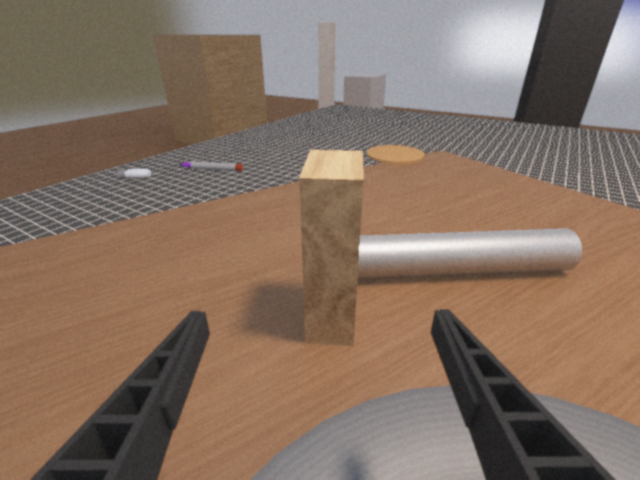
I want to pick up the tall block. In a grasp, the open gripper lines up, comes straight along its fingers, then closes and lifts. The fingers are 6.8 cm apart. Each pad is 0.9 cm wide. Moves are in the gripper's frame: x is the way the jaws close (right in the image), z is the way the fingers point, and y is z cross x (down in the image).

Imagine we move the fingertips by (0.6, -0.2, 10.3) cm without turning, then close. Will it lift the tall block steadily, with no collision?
Yes.

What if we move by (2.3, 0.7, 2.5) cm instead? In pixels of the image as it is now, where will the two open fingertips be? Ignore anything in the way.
(289, 290) and (470, 289)

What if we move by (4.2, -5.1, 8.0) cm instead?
(336, 101) and (495, 100)

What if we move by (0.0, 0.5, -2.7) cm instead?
(182, 413) and (459, 412)

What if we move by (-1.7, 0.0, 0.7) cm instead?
(159, 308) and (372, 306)

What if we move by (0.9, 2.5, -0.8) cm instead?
(243, 399) and (456, 398)

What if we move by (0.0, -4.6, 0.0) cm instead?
(177, 179) and (461, 177)

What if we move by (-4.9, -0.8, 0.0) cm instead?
(36, 302) and (269, 301)

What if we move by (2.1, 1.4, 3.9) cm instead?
(289, 281) and (451, 280)
